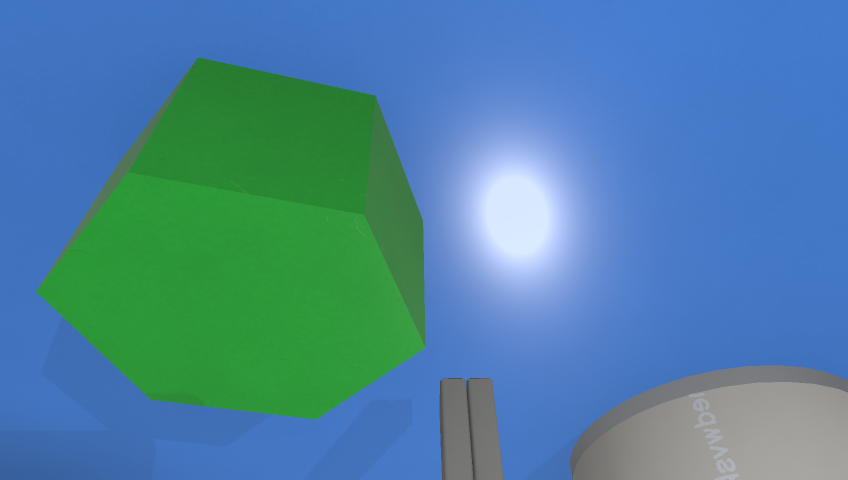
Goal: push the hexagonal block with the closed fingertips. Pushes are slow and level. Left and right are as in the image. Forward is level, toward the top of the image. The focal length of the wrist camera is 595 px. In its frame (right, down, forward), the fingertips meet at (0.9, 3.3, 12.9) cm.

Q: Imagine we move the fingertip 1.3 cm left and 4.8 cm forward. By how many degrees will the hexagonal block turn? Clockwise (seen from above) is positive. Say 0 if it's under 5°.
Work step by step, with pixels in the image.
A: The push goes from (464, 391) to (399, 223).
In the image, it goes mostly up.
The center of mass is at (261, 250).
The push's line passes right of the center of mass.
Pushing up, right of the center of mass, turns it counterclockwise.
Answer: -30

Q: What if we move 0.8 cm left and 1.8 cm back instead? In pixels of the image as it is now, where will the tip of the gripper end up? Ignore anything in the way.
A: (426, 436)

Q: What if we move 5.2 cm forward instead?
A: (479, 204)

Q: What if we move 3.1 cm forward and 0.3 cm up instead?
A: (473, 305)
